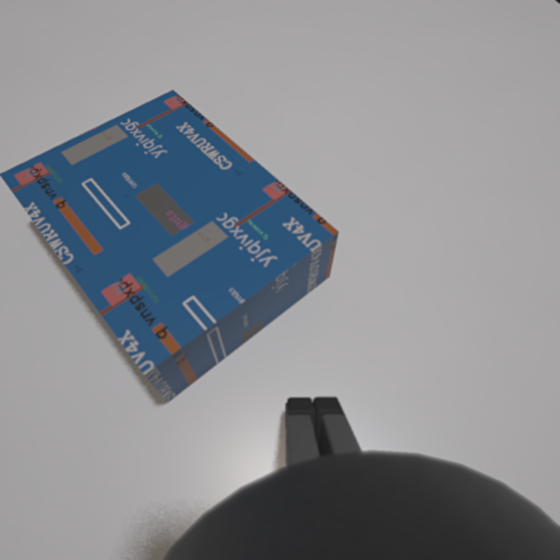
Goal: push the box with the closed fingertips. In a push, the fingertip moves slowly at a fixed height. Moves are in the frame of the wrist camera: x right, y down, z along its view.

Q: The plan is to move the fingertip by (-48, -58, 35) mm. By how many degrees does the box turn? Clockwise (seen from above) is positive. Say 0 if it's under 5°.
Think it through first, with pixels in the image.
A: The push goes from (312, 432) to (197, 272).
In the image, it goes mostly up.
The center of mass is at (170, 227). Projected to the push's height, it's at (174, 237).
The push's line passes through the center of mass.
Pushing up, through the center of mass, slides it with almost no turn.
Answer: 0
